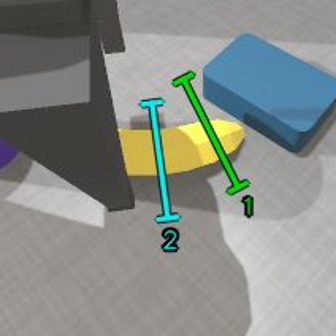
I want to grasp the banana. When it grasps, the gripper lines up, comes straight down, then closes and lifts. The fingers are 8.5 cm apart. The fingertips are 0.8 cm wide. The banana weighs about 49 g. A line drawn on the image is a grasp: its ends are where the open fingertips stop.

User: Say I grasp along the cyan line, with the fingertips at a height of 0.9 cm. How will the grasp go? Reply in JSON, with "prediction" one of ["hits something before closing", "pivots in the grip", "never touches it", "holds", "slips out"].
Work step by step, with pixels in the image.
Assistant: Open fingertips: (151, 103) and (167, 218)
Way in: clear.
The fingers overlap it by 1.7 cm from their tips.
Width at the pads: 3.1 cm
Once gripped, the pads press on it about 5° from head-on.
Weight: about 49 g
Center of mass: (158, 148), 0.4 cm horizontally from the middle of where it's gripped
The pads can hold that.
Answer: {"prediction": "holds"}
